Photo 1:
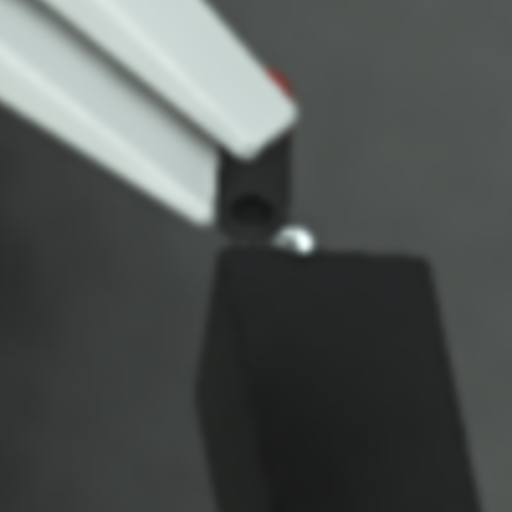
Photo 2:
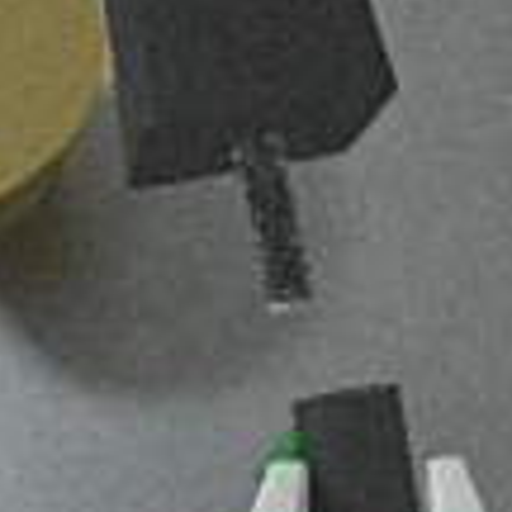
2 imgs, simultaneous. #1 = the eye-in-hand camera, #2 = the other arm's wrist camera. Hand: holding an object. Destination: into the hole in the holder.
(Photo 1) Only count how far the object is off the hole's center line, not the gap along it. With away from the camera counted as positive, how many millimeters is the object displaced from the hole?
-2.2 mm

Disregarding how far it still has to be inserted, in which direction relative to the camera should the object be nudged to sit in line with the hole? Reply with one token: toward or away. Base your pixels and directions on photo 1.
away

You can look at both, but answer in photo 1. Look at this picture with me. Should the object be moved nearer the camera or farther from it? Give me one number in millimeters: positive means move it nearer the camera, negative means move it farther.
-2.2 mm

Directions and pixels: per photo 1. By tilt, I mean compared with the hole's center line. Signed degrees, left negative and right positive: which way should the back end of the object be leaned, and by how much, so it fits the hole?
-8°

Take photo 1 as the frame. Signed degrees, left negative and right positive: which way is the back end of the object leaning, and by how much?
+8°

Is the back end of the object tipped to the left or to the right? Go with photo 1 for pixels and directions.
right

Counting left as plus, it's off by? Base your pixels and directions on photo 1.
-6.1 mm

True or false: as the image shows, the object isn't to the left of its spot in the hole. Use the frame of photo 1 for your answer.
True
